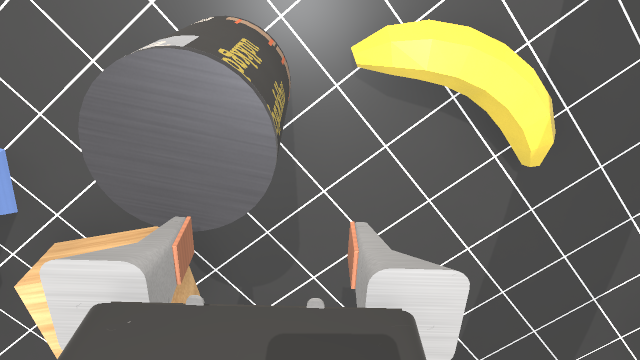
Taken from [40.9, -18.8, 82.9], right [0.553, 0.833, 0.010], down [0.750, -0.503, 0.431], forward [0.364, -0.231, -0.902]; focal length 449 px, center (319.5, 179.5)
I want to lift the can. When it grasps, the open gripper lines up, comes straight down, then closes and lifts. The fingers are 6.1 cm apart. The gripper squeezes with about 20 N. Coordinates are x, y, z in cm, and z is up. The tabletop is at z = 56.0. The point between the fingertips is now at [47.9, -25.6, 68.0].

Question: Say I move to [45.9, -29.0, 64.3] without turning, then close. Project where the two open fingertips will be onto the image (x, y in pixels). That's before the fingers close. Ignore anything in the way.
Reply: [127, 197] and [258, 201]

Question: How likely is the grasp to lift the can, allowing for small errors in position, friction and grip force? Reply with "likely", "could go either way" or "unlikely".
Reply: unlikely
